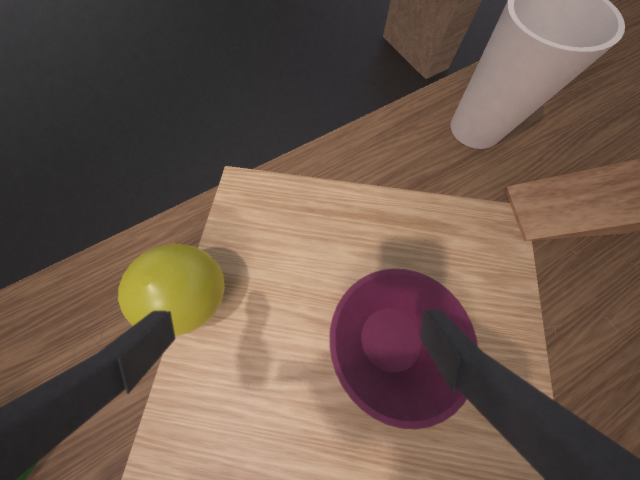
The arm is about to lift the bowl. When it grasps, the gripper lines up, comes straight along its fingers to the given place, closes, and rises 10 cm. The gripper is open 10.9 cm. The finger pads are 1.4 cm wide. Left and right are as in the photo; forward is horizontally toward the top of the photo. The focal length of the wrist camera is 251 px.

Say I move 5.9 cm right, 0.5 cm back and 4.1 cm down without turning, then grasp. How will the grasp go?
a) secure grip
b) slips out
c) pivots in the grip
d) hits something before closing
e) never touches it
a

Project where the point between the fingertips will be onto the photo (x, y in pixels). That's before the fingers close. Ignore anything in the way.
(403, 334)

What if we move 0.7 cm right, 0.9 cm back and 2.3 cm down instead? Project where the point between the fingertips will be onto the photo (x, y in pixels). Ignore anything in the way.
(314, 344)

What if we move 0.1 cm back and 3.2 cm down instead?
(302, 328)

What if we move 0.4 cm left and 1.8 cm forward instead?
(290, 283)

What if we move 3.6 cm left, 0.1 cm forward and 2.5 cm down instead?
(234, 323)

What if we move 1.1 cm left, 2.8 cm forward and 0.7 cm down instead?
(279, 265)

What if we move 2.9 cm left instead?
(230, 324)

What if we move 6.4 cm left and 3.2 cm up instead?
(90, 323)
